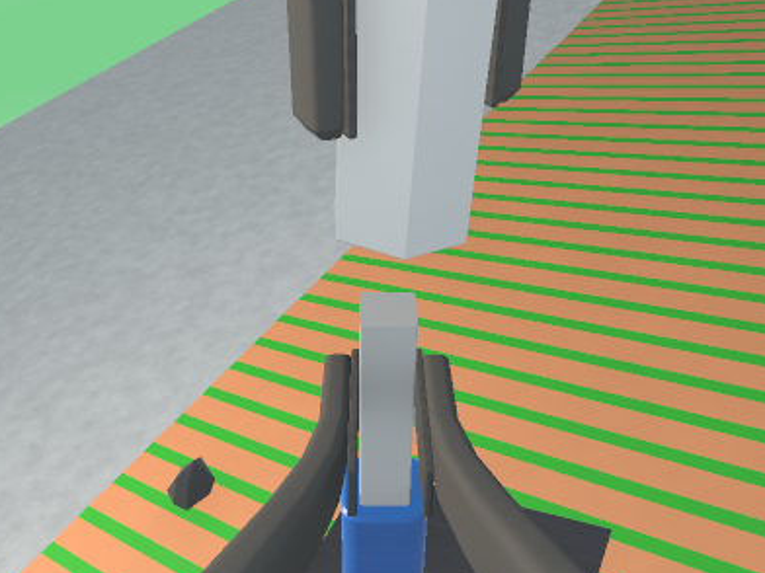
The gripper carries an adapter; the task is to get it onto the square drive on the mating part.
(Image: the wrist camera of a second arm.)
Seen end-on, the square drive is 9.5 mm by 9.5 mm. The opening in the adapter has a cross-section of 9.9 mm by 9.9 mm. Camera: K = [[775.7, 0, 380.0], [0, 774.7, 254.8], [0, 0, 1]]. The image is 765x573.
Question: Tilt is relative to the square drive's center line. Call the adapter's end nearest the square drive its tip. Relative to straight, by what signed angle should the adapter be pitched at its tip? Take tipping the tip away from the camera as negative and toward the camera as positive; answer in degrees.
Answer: -3°
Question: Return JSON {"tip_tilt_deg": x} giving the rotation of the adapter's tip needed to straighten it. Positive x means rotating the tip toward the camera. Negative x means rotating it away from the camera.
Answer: {"tip_tilt_deg": -3}
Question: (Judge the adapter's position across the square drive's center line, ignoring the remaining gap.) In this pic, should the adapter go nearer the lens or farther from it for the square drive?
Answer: Nearer
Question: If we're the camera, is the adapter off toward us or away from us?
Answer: away from us
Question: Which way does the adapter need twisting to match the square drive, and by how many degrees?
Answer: Clockwise, 3°
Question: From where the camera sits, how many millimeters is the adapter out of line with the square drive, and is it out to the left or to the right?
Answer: 1 mm, to the right
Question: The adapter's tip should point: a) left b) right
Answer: b
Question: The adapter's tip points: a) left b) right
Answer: a
